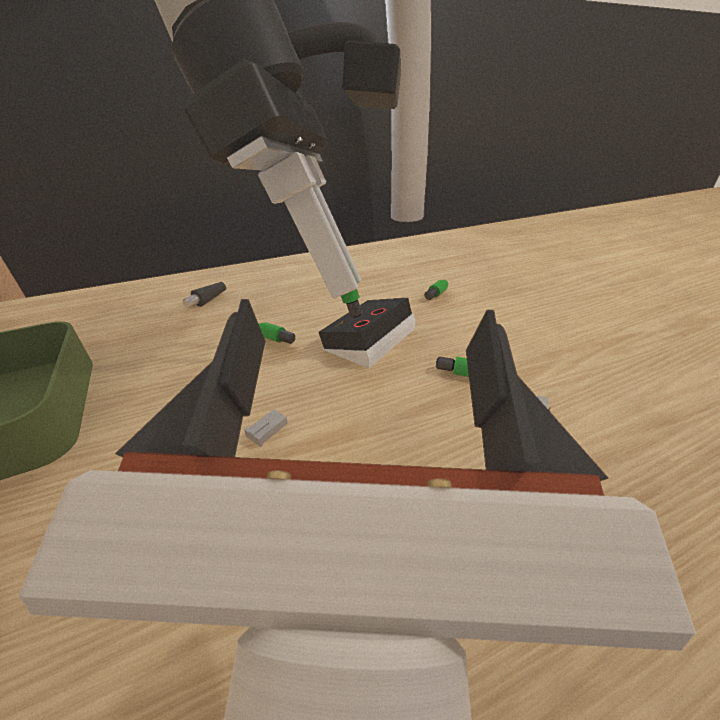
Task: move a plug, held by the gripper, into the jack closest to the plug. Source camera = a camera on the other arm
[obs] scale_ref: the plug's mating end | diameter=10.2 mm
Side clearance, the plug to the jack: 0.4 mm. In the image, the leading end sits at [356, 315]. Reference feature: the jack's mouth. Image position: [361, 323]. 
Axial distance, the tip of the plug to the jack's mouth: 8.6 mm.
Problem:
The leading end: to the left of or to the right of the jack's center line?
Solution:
left

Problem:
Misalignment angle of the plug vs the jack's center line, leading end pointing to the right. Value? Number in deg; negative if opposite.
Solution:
2

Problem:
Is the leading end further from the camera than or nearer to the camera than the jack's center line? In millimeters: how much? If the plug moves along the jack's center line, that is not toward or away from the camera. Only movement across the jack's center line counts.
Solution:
Can't tell exactly from this view: somewhere between 10 mm nearer and 2 mm further. I'd look again from closer, or from another side.

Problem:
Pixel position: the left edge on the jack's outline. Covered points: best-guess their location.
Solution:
[355, 325]

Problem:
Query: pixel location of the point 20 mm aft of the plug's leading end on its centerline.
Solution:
[348, 292]

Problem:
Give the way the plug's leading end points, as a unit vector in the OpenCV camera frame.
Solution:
[0.31, 0.86, 0.41]

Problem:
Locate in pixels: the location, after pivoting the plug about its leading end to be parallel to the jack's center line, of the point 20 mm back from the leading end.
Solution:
[349, 292]

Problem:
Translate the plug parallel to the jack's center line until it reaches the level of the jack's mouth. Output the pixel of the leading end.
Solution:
[359, 325]

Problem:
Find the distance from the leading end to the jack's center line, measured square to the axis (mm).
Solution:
5 mm
